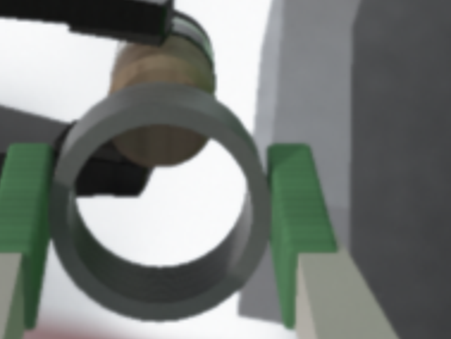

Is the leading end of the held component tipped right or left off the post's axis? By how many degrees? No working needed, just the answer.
Left, 1.3 deg
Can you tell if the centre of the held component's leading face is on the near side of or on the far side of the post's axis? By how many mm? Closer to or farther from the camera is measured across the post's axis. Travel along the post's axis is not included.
Far side, 12.8 mm
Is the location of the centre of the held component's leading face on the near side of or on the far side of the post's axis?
Far side
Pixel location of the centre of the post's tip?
(160, 115)
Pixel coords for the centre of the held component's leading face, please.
(159, 182)
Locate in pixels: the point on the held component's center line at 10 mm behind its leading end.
(159, 203)
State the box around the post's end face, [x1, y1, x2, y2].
[114, 68, 207, 161]
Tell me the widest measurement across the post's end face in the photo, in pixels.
94 px
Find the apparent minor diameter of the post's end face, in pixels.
93 px
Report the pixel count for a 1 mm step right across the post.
5.2
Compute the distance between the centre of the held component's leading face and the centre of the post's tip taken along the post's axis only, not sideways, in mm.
0.9 mm
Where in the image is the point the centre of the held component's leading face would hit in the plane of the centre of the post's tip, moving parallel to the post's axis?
(159, 181)
